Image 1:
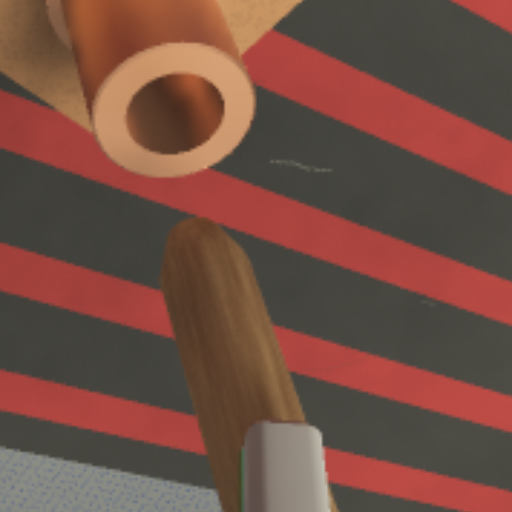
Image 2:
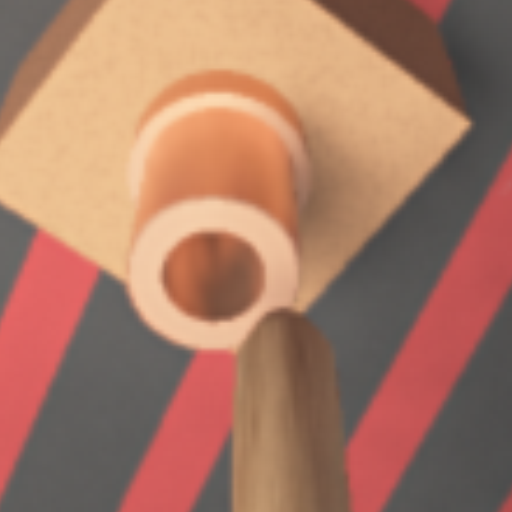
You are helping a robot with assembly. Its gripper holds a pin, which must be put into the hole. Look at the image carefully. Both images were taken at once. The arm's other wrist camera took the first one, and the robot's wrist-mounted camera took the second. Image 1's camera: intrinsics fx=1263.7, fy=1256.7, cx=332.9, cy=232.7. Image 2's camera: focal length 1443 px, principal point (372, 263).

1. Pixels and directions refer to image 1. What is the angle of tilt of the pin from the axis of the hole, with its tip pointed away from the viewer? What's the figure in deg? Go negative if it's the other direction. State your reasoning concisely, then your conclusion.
Tip at (193, 237)
20 mm back along its center line: (230, 355)
If it were straight, that would be at (231, 354)
The difference has a component of 1.4 px away from the viewer
At about 5.89 px/mm, that's 1.4 / 5.89 = 0.2 mm
Its rear end leans asin(0.2 / 20) = 1° that way, so its tip points toward the viewer
Answer: -1

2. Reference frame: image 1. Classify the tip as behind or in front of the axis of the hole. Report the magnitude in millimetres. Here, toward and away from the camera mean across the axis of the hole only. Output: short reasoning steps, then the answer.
Image 1: tip at (193, 237), hole at (175, 114)
Image 2: tip at (283, 333), hole at (213, 276)
Let g be the gap along the axis, d the offset away from image 1's camera, and s the offset to the right in image 1
s ≈ -2.6 mm
In image 1 it looks 15.1 mm out along the axis: 0.61 g + 0.79 d + 0.01 s = 15.1
In image 2 it looks 5.9 mm out along the axis: 0.47 g - 0.39 d - 0.79 s = 5.9
Solving: g = 14.7 mm, d = 7.8 mm
Answer: Behind, 7.8 mm
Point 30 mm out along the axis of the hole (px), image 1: (229, 272)
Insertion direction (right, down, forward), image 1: [-0.28, -0.65, 0.70]
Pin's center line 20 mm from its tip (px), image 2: (288, 434)
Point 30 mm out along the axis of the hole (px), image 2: (205, 414)
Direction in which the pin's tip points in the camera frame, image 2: [-0.08, -0.46, 0.88]
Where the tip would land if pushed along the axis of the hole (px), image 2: (281, 272)
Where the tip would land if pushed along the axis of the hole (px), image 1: (170, 165)

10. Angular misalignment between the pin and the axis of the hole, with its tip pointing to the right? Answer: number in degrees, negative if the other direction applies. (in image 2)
-1

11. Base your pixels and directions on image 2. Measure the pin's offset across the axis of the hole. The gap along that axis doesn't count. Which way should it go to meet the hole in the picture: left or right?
Left

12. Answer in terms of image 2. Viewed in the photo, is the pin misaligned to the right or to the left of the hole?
Right
